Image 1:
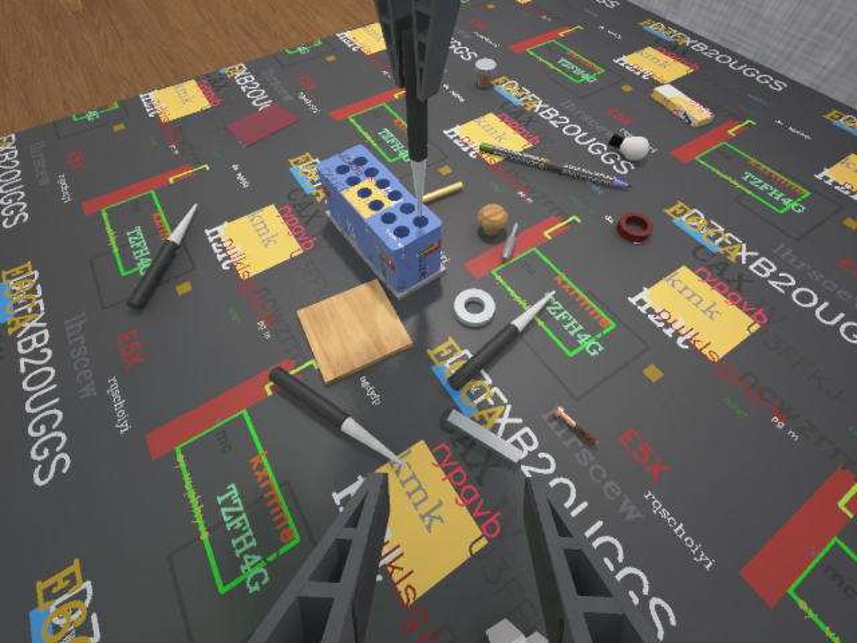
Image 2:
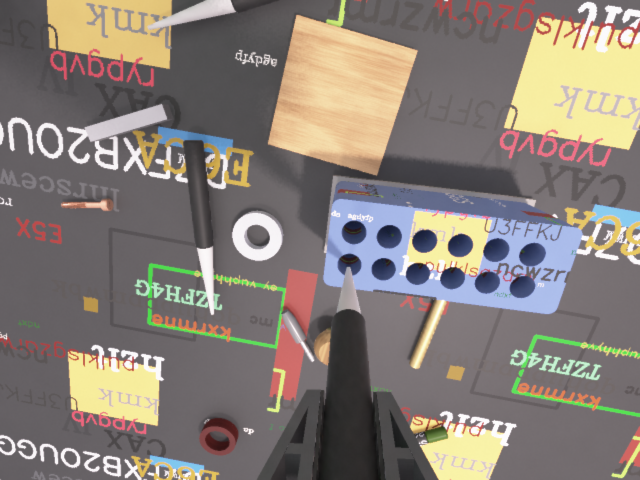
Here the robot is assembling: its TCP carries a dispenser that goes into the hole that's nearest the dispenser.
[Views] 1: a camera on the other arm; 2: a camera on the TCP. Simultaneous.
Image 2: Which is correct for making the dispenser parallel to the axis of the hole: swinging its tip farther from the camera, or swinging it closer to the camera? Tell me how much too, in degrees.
0°
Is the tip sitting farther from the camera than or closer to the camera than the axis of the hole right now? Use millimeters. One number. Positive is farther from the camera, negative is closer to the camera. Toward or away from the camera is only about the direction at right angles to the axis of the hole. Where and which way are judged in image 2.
-0.7
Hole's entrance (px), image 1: [420, 221]
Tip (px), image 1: [420, 215]
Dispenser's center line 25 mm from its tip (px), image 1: [419, 186]
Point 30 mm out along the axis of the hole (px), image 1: [419, 187]
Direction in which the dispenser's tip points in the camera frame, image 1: [0.01, 0.51, 0.86]
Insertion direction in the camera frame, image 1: [0.01, 0.51, 0.86]
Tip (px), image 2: [348, 268]
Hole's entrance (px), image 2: [349, 265]
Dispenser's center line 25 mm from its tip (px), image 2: [348, 293]
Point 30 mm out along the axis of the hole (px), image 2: [349, 293]
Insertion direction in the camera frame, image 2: [0.07, -0.31, 0.95]
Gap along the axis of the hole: 6.1 mm
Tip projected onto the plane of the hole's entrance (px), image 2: [348, 263]
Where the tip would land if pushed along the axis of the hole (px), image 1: [420, 222]
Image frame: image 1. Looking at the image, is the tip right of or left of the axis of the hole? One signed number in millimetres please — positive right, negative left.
-0.2
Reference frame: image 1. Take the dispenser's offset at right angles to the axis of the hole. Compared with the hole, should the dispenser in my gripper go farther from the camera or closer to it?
It should go farther from the camera.
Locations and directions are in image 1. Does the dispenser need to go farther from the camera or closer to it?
Farther from the camera, by 0.8 mm.
